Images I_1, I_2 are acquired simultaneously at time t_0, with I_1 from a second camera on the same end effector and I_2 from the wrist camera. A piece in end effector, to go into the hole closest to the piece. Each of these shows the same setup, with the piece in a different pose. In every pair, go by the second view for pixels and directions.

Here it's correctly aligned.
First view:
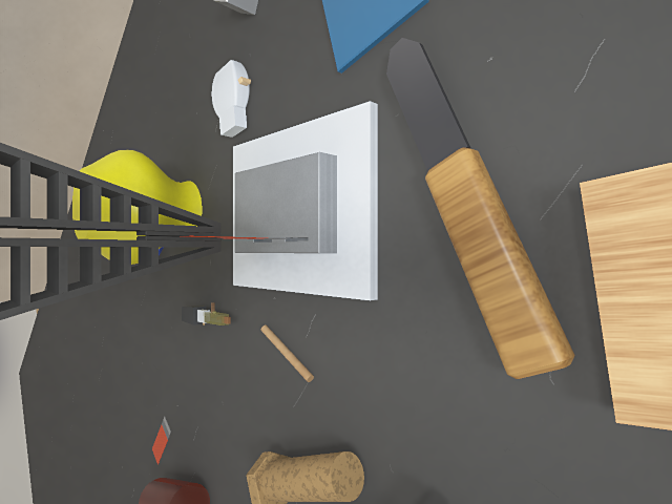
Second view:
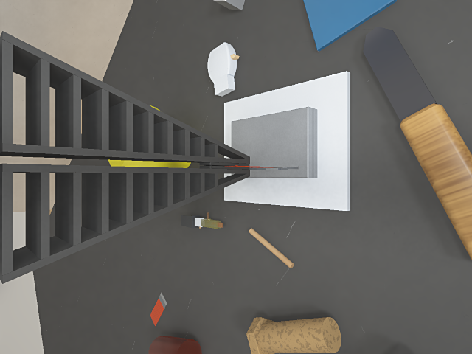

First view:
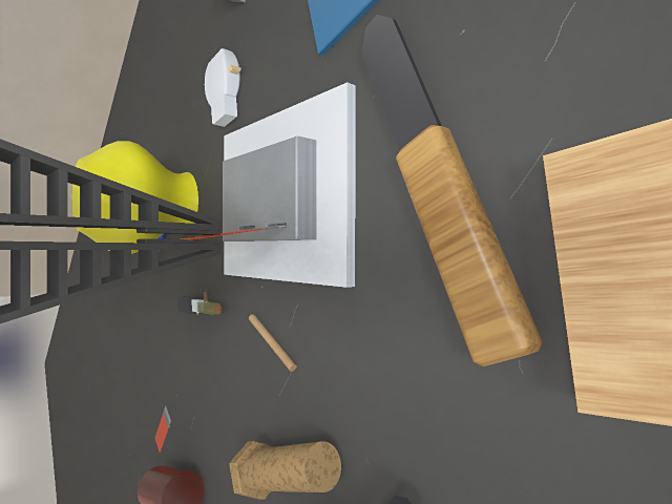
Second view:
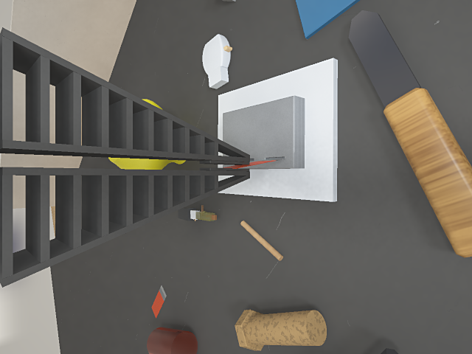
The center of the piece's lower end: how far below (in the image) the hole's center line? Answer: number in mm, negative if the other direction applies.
0
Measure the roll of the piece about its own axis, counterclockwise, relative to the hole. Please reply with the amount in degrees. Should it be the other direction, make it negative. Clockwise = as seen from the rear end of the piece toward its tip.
0
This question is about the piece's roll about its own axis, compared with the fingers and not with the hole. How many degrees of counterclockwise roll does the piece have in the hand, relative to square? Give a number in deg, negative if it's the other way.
0
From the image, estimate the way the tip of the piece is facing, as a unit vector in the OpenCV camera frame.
[0.69, -0.15, 0.71]

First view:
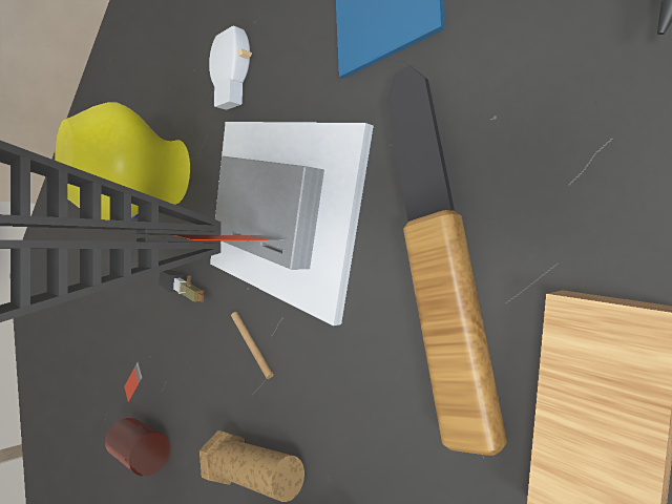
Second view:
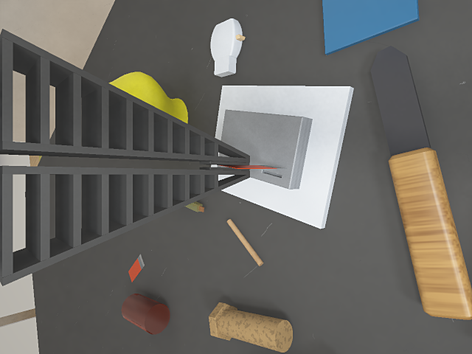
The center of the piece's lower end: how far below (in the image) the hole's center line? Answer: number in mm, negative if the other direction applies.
-4
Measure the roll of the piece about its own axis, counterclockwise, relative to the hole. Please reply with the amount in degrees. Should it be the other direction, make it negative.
4
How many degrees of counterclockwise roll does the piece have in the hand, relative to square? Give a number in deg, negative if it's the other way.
-8
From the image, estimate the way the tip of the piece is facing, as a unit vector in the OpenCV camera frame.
[0.71, -0.01, 0.70]
